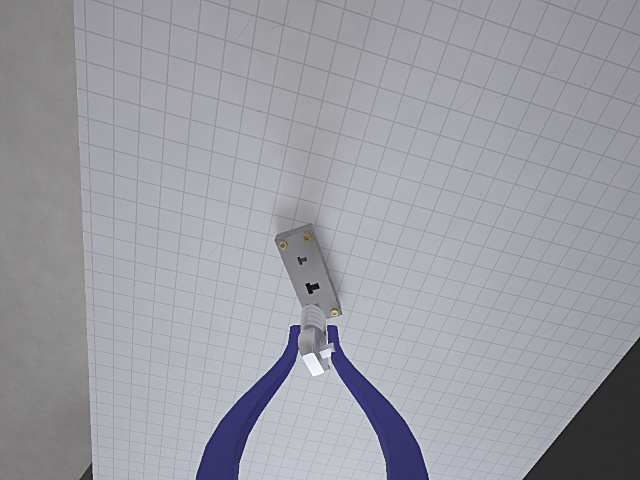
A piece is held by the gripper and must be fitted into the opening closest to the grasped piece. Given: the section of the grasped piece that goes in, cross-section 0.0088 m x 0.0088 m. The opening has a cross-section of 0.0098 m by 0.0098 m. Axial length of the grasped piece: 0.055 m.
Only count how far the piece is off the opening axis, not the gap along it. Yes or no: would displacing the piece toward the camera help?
Yes
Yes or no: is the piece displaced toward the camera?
No
